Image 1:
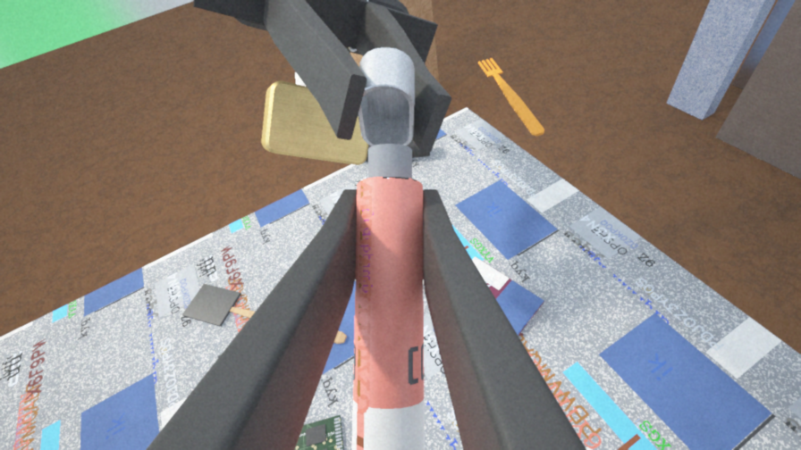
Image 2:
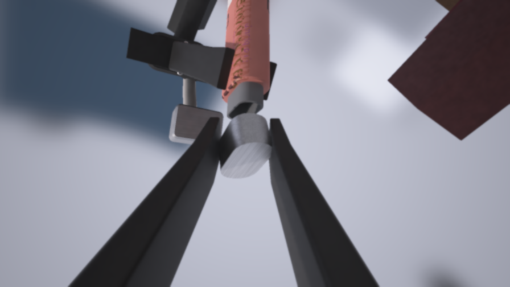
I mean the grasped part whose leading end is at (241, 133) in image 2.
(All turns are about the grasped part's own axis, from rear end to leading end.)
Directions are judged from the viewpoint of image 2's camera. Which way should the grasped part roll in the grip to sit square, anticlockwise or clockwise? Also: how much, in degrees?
Anticlockwise, 25°
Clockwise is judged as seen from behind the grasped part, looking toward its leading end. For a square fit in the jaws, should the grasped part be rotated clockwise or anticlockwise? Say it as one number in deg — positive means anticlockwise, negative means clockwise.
25
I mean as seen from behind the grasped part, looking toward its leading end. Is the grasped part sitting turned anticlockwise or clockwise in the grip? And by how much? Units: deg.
Clockwise, 25°
